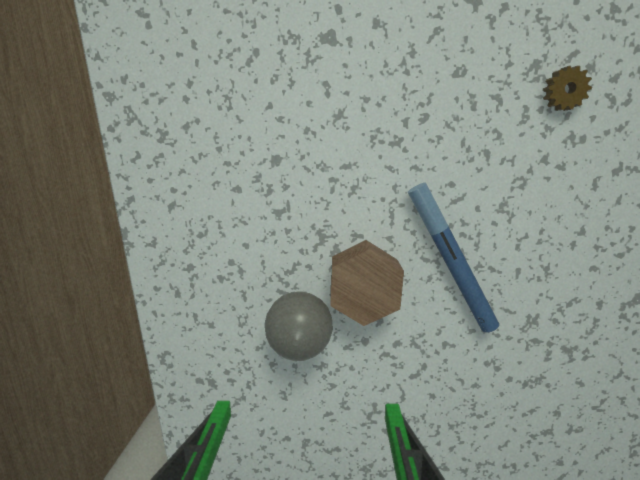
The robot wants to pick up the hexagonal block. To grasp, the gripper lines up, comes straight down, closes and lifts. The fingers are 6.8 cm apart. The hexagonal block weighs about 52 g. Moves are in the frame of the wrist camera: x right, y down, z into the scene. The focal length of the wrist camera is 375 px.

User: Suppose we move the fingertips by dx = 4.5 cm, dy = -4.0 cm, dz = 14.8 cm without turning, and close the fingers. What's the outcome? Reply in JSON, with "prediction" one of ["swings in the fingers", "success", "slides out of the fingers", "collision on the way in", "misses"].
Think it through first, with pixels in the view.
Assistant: Open fingertips: (327, 281) and (408, 282)
Their height above the table: 1.5 cm
Way in: clear.
The fingers overlap it by 1.7 cm from their tips.
Width at the pads: 5.6 cm
Once gripped, the pads press on it head-on.
Weight: about 52 g
Center of mass: (365, 281), 0.1 cm horizontally from the middle of where it's gripped
The pads can hold that.
Answer: {"prediction": "success"}
